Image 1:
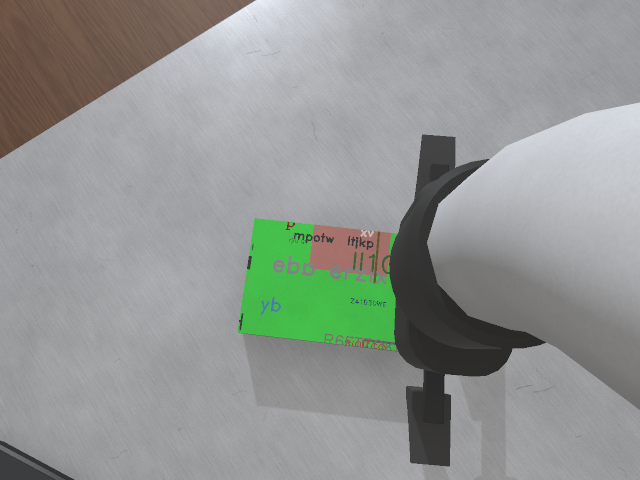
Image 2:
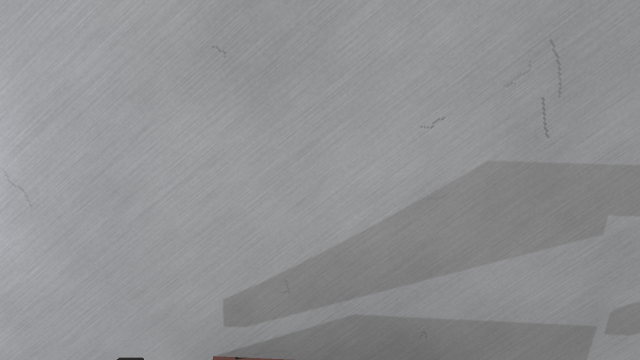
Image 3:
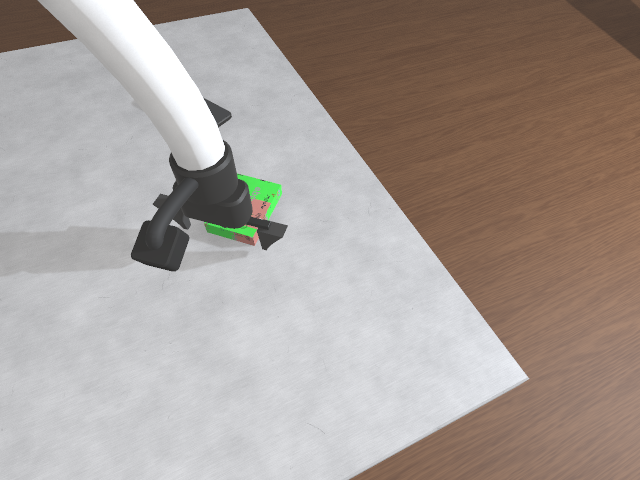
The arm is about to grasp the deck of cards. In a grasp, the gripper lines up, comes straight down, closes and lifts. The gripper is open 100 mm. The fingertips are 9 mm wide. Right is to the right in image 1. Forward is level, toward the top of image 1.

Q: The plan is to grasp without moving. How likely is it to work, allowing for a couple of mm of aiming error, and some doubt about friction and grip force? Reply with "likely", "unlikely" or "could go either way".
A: unlikely
